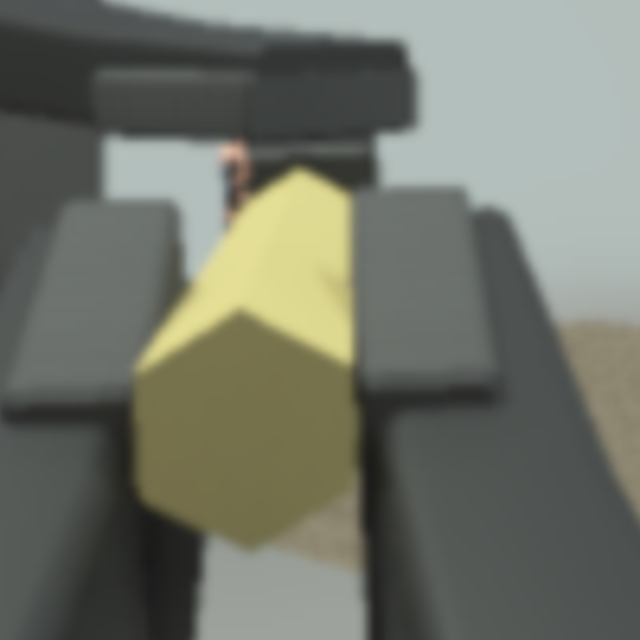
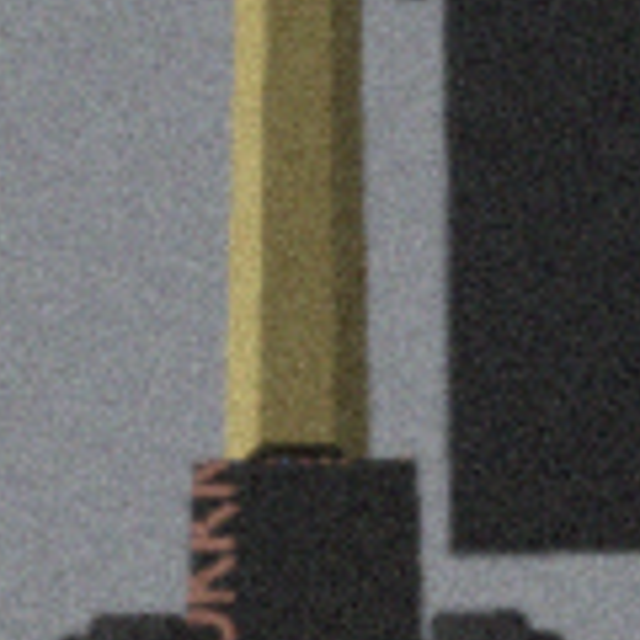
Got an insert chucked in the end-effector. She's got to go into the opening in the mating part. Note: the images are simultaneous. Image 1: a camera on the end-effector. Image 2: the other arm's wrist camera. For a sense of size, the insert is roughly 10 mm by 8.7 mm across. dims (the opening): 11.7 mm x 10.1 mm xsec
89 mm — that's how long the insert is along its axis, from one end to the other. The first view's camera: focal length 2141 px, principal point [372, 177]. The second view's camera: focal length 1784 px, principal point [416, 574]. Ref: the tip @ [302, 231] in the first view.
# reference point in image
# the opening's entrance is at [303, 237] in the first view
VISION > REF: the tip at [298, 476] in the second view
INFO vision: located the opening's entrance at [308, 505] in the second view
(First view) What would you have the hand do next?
Move the insert 0.7 mm down in the image. Then slide it straight in.
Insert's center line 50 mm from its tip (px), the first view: [280, 308]
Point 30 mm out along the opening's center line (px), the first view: [292, 277]
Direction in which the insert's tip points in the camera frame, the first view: [-0.01, -0.06, 1.00]
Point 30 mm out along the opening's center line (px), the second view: [307, 160]
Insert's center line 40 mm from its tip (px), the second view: [298, 38]
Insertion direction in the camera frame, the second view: [0.03, 0.89, -0.46]
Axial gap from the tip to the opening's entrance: 2.3 mm
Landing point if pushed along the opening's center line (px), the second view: [298, 505]
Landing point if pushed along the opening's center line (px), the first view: [302, 229]
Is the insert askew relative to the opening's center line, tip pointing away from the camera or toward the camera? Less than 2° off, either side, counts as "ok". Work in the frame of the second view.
ok
